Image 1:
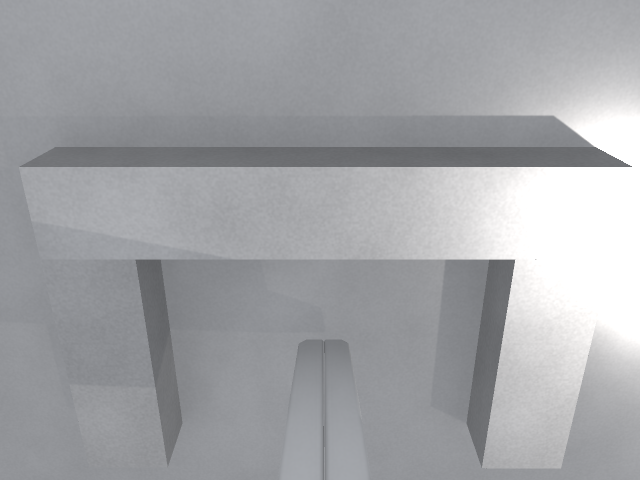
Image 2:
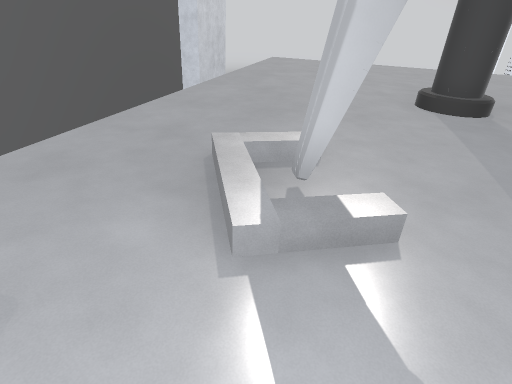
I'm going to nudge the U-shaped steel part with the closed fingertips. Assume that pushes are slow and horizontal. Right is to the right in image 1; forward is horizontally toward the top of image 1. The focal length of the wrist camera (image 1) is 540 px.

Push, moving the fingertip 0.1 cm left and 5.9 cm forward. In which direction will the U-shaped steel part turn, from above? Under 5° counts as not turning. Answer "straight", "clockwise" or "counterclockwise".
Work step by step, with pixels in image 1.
The push goes from (323, 346) to (320, 104).
In image 1, it goes mostly up.
The center of mass is at (324, 281).
The push's line passes through the center of mass.
Pushing up, through the center of mass, slides it with almost no turn.
Answer: straight
